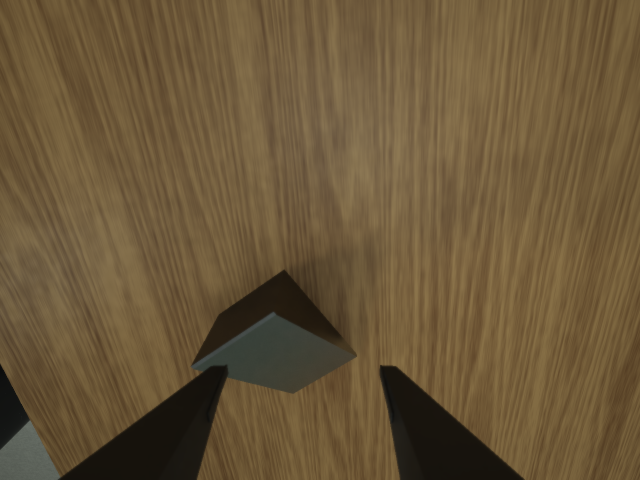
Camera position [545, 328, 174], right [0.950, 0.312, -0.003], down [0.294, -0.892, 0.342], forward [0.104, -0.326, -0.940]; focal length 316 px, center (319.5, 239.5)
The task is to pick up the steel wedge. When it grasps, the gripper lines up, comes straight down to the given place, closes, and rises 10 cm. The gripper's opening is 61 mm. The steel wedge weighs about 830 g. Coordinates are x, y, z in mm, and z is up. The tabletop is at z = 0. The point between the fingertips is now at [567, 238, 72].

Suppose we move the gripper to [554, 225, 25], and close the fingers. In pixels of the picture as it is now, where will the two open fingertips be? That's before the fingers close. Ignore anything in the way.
[223, 319] and [333, 319]

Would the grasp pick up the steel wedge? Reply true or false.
false
